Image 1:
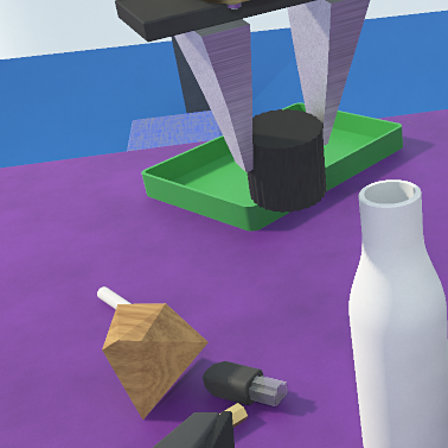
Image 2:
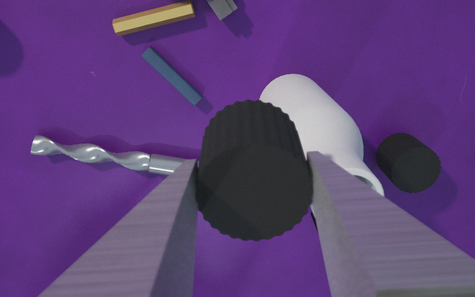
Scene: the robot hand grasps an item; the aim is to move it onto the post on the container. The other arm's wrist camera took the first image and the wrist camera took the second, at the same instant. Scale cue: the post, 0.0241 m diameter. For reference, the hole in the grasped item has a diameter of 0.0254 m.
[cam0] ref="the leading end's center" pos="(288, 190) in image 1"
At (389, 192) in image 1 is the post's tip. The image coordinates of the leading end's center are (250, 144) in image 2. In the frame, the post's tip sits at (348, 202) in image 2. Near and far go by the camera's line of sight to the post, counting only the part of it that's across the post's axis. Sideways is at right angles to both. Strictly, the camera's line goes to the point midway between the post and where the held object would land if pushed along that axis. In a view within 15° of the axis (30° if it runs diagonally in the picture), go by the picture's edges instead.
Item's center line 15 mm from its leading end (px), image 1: (284, 156)
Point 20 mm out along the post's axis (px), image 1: (386, 143)
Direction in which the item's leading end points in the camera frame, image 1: [-0.01, 0.77, 0.63]
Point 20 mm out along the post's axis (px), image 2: (368, 235)
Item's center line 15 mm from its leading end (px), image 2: (252, 170)
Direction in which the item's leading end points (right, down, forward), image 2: [0.00, -0.48, 0.88]
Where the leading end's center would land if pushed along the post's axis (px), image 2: (250, 141)
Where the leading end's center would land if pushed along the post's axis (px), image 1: (289, 196)
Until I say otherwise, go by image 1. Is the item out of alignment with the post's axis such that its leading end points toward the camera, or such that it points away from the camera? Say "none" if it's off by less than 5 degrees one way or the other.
Away
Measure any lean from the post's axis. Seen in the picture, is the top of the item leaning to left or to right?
right
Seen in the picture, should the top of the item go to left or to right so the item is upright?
left
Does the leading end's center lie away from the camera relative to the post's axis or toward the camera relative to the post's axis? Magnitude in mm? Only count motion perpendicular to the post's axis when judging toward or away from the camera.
Away, 5.5 mm
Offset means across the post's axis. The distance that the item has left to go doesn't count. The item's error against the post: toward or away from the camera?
Away
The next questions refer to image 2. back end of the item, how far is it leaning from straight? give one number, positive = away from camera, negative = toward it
+7°
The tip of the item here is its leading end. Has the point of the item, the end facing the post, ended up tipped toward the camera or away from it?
Toward the camera
